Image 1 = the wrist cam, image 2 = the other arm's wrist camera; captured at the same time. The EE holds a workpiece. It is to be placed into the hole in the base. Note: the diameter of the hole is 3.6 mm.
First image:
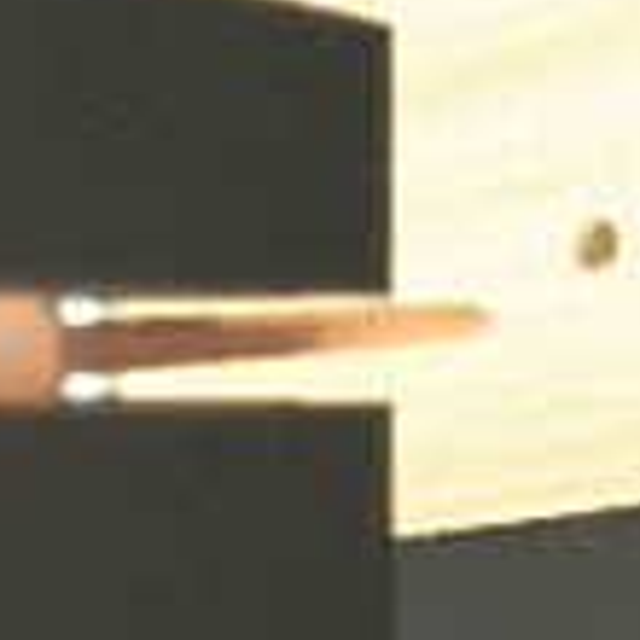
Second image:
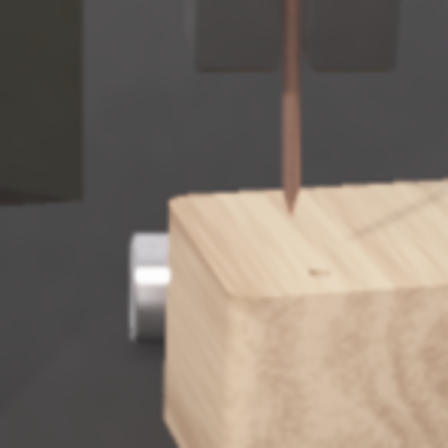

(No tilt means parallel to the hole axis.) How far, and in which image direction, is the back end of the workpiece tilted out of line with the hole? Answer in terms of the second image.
3° to the left

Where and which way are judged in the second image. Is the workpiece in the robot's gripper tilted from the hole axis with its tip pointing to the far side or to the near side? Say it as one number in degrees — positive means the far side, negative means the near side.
1

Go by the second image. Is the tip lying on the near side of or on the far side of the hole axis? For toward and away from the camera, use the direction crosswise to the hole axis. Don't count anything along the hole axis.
Far side

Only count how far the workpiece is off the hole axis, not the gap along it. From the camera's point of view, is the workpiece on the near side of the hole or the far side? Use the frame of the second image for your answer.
The far side.

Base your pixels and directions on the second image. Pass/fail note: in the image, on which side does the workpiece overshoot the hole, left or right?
Left

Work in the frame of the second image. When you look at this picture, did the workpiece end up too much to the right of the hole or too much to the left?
left

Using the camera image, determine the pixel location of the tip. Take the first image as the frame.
(496, 318)

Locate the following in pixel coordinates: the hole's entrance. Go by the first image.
(595, 243)

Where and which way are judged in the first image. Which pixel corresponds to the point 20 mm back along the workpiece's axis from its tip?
(305, 332)

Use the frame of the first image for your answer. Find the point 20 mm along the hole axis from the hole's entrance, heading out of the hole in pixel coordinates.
(424, 227)

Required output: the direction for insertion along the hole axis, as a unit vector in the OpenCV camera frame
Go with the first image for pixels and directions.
[0.54, 0.00, 0.84]

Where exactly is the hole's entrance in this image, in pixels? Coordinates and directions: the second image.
(319, 273)

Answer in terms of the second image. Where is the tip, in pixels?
(290, 216)

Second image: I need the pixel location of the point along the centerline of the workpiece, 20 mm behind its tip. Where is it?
(291, 94)

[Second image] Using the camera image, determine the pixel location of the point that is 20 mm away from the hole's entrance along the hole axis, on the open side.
(326, 152)

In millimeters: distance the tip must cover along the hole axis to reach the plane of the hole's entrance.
8.9 mm

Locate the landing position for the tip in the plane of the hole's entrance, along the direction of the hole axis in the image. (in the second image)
(288, 268)

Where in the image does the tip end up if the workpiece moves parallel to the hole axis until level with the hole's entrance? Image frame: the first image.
(568, 320)

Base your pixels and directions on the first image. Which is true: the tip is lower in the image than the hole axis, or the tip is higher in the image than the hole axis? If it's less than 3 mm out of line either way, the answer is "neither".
Lower

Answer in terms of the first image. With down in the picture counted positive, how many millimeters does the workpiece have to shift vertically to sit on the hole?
-4.9 mm

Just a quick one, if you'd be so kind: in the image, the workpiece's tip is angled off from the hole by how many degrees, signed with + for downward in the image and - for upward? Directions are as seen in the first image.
-3°

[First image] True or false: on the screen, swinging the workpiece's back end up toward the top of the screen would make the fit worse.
False
